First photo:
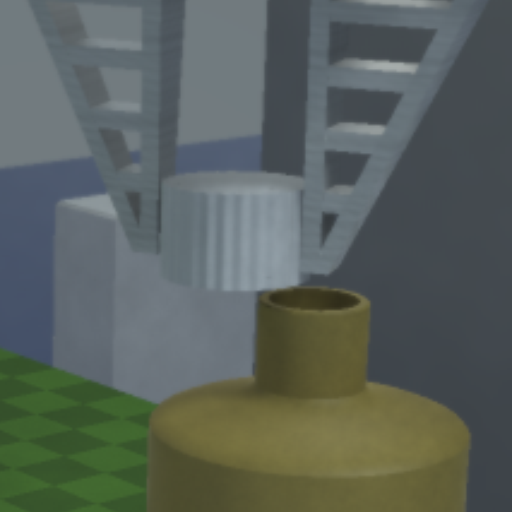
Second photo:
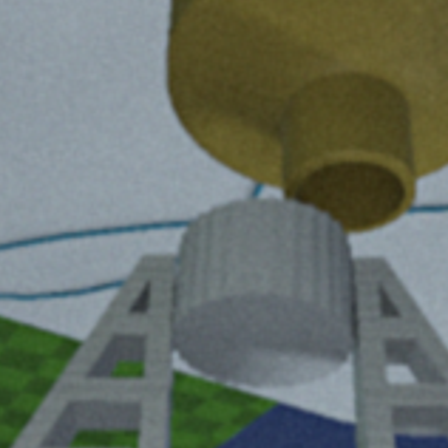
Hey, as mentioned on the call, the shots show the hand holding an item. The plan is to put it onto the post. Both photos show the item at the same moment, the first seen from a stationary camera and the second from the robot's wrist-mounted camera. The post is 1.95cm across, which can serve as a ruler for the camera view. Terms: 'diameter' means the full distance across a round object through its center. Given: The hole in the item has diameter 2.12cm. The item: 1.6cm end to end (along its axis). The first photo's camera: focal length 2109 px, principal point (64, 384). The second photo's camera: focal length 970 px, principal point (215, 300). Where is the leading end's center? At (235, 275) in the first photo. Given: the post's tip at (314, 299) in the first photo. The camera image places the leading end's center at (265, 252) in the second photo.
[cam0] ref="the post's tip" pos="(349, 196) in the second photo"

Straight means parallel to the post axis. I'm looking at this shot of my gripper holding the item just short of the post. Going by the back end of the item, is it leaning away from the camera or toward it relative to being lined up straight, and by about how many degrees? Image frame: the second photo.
Toward the camera, 1.7°
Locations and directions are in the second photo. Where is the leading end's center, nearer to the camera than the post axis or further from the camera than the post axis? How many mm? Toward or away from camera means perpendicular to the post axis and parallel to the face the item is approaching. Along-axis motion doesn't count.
further, 6.8 mm
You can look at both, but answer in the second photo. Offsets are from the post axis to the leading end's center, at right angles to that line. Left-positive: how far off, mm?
12.7 mm
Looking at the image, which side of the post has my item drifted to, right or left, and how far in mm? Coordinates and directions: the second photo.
Left, 12.7 mm
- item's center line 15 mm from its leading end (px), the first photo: (236, 189)
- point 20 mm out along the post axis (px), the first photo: (319, 186)
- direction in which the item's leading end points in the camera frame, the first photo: [0.00, 0.97, 0.25]
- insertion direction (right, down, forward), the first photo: [-0.01, 0.96, 0.28]
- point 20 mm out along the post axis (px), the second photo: (356, 313)
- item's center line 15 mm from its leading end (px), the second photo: (262, 337)
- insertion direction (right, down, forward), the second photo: [0.03, -0.85, 0.53]
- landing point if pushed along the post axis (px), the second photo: (265, 227)
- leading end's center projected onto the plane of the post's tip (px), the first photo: (234, 301)
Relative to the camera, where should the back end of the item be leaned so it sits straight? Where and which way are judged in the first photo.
Toward the camera
